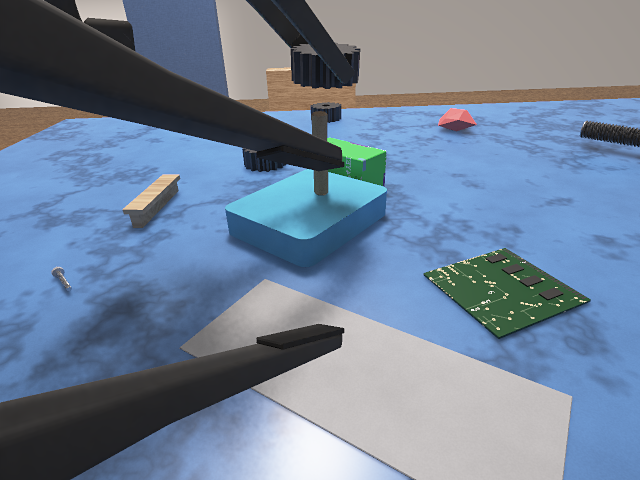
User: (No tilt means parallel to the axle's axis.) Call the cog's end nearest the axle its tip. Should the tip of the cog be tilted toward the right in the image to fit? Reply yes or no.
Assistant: yes
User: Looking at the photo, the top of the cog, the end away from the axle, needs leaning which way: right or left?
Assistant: left
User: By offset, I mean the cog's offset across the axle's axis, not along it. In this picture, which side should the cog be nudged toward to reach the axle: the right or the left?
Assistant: It should be nudged toward the left.
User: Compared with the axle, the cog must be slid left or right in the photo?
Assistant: Left
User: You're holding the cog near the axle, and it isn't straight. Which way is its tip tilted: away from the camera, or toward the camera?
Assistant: away
